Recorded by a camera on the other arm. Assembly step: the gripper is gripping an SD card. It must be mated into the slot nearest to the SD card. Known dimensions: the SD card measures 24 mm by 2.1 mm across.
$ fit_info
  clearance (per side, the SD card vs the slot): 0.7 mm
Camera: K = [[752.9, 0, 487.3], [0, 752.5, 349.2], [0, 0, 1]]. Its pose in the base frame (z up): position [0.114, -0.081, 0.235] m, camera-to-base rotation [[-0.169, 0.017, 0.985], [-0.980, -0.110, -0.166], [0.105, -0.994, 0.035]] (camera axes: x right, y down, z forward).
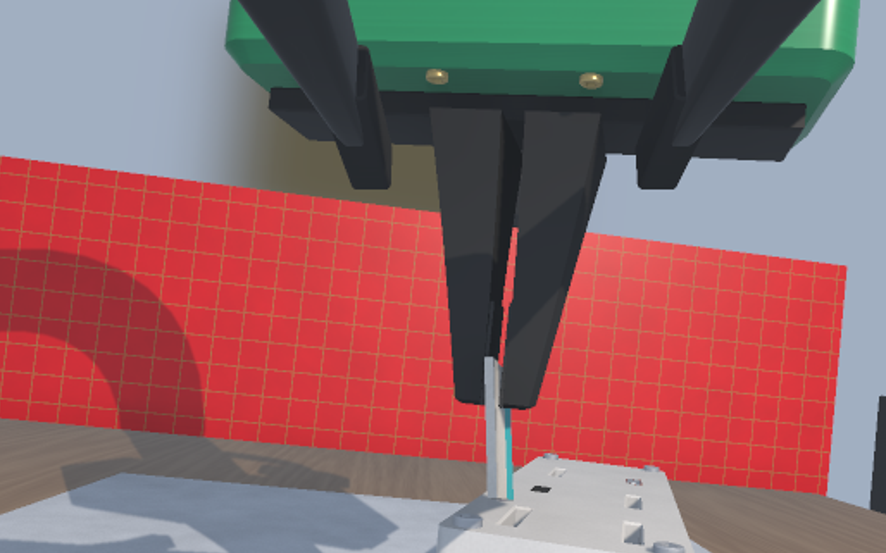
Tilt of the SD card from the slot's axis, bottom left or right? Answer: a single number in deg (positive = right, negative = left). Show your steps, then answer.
Bottom at (501, 499)
30 mm back along its center line: (497, 374)
If it were straight, that would be at (514, 372)
The difference has a component of 17.0 px left
At about 4.16 px/mm, that's 17.0 / 4.16 = 4.1 mm
Its upper end leans asin(4.1 / 30) = 8° that way, so its bottom points right
Answer: 8
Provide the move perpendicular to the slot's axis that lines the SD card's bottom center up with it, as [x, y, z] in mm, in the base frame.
[-1.8, -3.4, 0.0]
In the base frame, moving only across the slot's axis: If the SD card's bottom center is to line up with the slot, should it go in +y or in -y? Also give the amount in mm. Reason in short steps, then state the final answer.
Move right ≈ 3.7 mm, along [-0.21, -0.98, 0.00]
Move away from the camera ≈ -1.1 mm, along [0.98, -0.21, 0.00]
y: 3.7 × -0.98 + -1.1 × -0.21 = -3.4 mm
Answer: 3.4 mm -y
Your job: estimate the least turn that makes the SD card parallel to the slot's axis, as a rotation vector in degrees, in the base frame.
[5, -12, 0]
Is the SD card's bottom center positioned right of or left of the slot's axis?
left
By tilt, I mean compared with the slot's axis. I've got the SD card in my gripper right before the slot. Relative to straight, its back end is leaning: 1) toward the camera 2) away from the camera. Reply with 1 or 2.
2
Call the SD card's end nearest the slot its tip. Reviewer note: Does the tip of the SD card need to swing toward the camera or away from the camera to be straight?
The tip needs to swing 10° away from the camera.
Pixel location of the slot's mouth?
(515, 515)
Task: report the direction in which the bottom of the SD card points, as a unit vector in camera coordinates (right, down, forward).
[0.02, 0.98, -0.22]
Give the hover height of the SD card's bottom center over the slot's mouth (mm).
3.1
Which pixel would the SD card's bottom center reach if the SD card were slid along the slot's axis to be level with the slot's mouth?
(500, 513)
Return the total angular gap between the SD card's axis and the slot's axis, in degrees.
13
